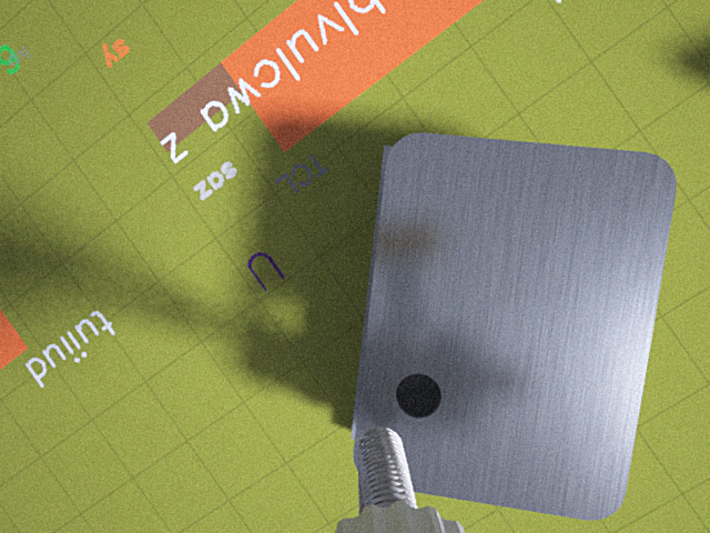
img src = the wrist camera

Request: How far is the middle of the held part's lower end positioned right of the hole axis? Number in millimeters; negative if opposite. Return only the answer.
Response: -11.2

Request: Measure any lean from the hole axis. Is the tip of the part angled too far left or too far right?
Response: Too far left

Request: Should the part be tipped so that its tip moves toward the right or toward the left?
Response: Its tip should move toward the right.

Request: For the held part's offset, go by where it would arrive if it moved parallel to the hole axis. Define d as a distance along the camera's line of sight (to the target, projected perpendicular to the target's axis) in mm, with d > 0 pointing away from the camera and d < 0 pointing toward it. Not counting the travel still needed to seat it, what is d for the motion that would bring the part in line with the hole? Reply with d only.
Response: -9.2

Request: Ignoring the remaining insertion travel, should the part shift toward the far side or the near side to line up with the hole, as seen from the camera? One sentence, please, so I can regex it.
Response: It should shift toward the near side.
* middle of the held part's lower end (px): [380, 447]
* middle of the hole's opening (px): [418, 395]
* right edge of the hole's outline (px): [441, 395]
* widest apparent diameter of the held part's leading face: 43 px
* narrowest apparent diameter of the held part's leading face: 42 px
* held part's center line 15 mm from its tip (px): [384, 481]
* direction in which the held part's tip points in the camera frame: [0.00, -0.06, 1.00]
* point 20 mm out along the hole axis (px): [424, 428]
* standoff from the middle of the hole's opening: 11.7 mm
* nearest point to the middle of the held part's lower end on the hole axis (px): [421, 413]
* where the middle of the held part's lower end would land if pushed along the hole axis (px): [381, 427]
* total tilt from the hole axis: 5°
